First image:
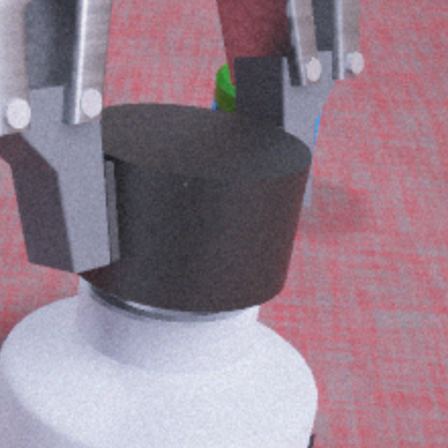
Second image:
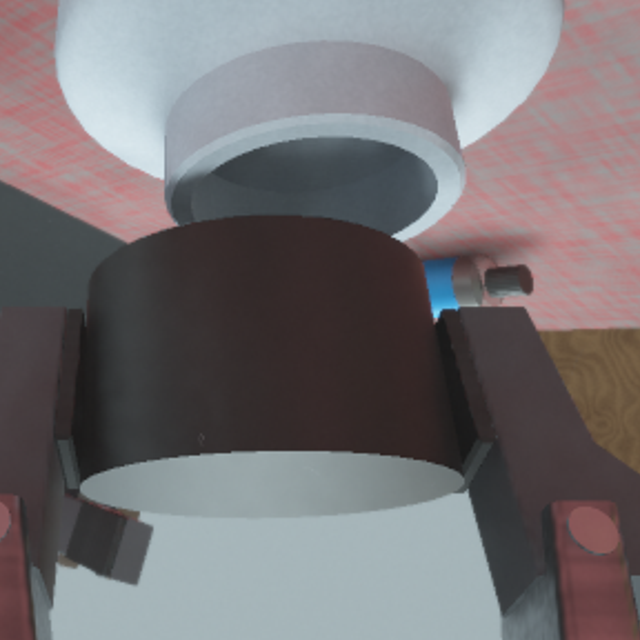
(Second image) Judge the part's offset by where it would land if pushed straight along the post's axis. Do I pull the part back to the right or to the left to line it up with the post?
right

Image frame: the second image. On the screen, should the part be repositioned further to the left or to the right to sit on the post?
It should be repositioned further to the right.

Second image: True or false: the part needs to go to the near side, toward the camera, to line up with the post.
True
